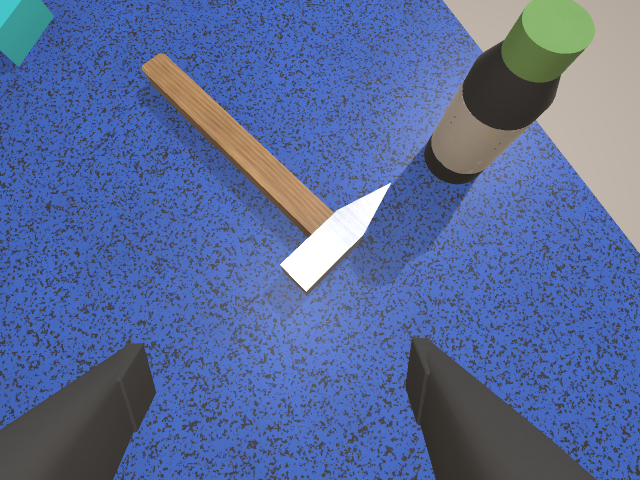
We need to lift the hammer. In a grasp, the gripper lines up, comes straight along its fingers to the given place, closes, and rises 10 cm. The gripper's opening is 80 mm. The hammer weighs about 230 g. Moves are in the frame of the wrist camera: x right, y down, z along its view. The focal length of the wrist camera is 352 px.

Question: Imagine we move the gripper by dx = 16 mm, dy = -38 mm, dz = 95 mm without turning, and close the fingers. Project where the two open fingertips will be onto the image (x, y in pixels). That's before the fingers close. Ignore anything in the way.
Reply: (257, 242) and (394, 240)

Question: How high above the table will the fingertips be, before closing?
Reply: 12 mm

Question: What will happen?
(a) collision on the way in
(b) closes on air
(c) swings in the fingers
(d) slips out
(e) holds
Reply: e
